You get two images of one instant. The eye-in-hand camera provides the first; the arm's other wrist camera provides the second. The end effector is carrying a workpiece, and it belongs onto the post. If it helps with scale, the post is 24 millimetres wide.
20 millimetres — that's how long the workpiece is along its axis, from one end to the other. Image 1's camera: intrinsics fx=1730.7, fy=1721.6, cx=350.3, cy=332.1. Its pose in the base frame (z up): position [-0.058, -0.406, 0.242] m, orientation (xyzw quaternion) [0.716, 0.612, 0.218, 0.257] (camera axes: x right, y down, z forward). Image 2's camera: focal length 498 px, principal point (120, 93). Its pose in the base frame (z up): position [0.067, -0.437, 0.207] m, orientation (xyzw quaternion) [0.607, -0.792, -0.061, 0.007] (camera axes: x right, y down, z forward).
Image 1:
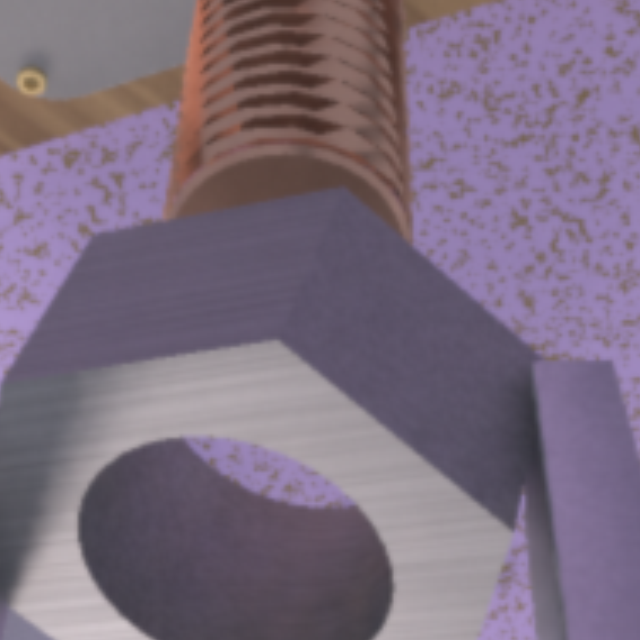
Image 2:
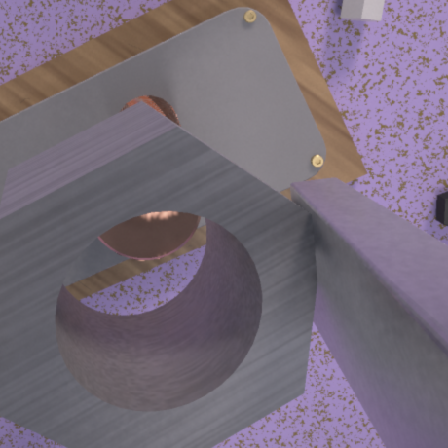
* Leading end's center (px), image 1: (298, 397)
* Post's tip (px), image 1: (287, 251)
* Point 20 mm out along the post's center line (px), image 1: (280, 393)
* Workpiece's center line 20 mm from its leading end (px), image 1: (234, 559)
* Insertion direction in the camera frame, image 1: [0.00, -0.64, 0.77]
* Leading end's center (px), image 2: (130, 240)
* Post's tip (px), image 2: (143, 205)
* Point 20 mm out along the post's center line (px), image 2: (141, 247)
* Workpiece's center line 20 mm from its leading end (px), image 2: (161, 312)
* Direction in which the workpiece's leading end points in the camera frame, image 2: [-0.16, -0.13, 0.98]
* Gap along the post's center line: 19.5 mm
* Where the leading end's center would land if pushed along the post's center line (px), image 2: (135, 201)
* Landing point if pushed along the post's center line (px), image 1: (303, 259)
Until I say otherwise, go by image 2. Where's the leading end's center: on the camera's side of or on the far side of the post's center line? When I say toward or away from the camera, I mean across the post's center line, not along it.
Camera's side
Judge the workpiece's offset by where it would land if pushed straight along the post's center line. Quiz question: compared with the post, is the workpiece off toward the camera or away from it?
Toward it
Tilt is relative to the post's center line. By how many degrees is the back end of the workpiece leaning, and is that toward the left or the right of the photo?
13°, toward the right.
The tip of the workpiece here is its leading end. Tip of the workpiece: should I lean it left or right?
Right.
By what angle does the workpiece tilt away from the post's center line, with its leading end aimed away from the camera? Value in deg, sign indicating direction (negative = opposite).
0
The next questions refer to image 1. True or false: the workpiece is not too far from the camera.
False
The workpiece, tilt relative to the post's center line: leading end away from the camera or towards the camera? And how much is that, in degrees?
Away, 2 deg
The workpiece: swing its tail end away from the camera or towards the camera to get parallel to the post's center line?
Away
